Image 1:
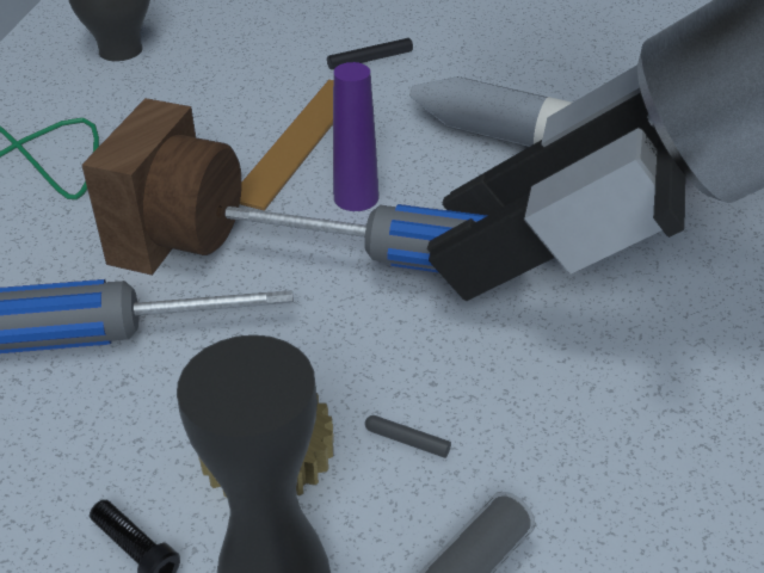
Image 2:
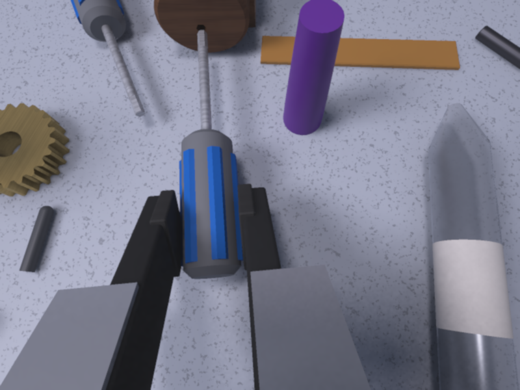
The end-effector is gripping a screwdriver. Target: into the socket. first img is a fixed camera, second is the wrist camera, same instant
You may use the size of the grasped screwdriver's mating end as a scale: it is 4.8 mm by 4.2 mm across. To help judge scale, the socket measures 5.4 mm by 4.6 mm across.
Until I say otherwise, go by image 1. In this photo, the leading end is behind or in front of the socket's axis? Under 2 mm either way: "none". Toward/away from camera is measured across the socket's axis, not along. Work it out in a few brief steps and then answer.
Image 1: leading end at [226, 212], socket at [219, 211]
Image 2: leading end at [202, 33], socket at [201, 28]
Let g be the gap along the axis, d the offset away from image 1's camera, and s the offset downward in image 1
s ≈ -0.3 mm
In image 1 it looks 3.0 mm out along the axis: 0.92 g + 0.4 d = 3.0
In image 2 it looks 0.5 mm across the axis (right is positive): 0.9 d - 0.44 s = 0.5
Solving: g = 3.1 mm, d = 0.4 mm
Final answer: none
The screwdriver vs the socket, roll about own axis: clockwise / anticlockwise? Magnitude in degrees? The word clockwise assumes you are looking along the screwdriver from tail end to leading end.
3° clockwise
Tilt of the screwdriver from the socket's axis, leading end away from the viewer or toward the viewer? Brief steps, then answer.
If it were straight, the screwdriver would be seen about 67° from end-on
It's seen about 71° from end-on
Its tail end leans 71 - 67 = 4° away from the viewer, so its leading end points toward the viewer
Final answer: toward
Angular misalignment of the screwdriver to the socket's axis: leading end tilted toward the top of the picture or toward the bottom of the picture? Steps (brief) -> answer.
Leading end at [226, 212]
50 mm back along its center line: [347, 228]
If it were straight, that would be at [344, 236]
The difference has a component of 8.5 px toward the top of the picture
At about 2.57 px/mm, that's 8.5 / 2.57 = 3.3 mm
Its tail end leans asin(3.3 / 50) = 4° that way, so its leading end points toward the bottom of the picture
Final answer: down
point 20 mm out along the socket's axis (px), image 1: [265, 221]
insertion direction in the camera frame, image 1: [-0.95, -0.21, 0.25]
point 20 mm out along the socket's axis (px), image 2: [199, 61]
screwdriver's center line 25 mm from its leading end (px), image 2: [204, 74]
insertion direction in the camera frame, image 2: [0.00, -0.95, 0.31]
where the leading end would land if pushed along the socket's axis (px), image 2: [202, 28]
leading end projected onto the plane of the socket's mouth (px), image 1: [219, 210]
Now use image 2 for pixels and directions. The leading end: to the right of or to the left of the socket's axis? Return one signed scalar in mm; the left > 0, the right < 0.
-0.5
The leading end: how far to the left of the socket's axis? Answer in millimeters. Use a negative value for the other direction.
-0.5
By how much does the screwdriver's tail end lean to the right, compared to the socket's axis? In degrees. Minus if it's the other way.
5
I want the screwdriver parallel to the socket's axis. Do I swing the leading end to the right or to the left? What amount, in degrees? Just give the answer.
5° right
